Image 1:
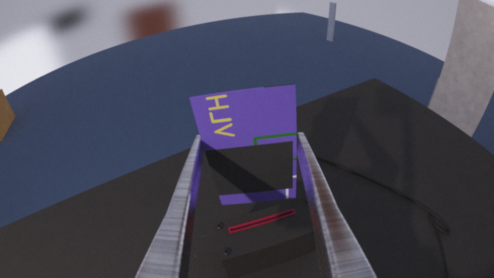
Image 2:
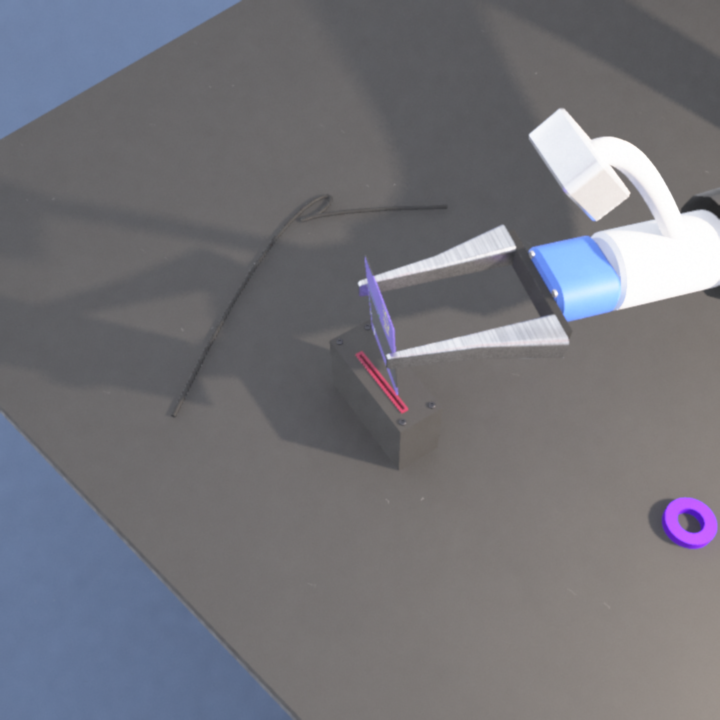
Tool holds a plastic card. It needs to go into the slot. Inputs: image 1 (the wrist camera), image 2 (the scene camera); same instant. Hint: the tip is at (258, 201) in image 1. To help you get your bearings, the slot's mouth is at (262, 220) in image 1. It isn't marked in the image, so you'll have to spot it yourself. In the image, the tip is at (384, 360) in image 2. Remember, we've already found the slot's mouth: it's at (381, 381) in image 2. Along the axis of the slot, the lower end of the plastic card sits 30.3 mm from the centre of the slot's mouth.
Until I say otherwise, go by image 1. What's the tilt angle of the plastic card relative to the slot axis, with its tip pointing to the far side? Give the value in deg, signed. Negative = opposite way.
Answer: -4
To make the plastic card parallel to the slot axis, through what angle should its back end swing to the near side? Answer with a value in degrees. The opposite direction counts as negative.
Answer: 4
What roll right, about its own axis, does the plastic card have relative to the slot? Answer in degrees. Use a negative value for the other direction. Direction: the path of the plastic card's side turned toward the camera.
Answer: -16
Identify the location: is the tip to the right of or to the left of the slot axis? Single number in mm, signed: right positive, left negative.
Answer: -3.8
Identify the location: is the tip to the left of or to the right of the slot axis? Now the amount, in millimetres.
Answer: left, 3.8 mm
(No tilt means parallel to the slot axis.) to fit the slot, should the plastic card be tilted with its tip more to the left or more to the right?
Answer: left
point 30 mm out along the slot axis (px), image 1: (263, 200)
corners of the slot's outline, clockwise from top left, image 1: (230, 228), (292, 210), (293, 212), (231, 230)
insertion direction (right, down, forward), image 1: [0.04, 0.77, 0.64]
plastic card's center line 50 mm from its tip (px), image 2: (381, 322)
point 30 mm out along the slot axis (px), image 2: (381, 356)
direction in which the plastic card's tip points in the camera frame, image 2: [0.07, 0.46, 0.88]
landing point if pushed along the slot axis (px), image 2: (384, 385)
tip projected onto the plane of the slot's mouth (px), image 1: (258, 222)
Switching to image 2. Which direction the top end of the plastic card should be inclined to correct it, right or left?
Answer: It should be inclined to the right.
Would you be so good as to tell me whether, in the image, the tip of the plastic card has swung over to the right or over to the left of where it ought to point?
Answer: It has swung 3° over to the right.
